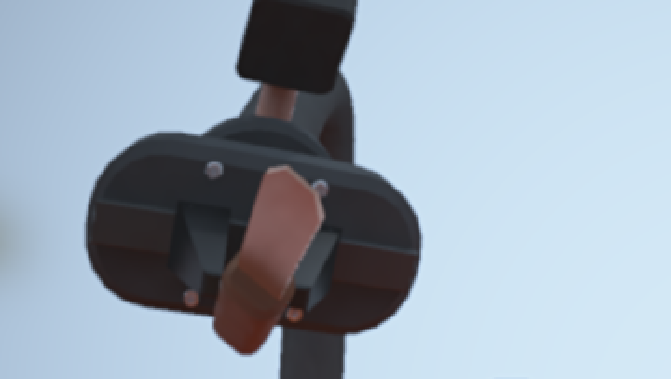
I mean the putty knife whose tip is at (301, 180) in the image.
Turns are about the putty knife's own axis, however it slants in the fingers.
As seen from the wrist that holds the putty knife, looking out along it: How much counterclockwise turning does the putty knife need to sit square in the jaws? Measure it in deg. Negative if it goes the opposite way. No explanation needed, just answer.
-31

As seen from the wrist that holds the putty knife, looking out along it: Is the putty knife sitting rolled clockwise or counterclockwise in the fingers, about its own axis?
Counterclockwise
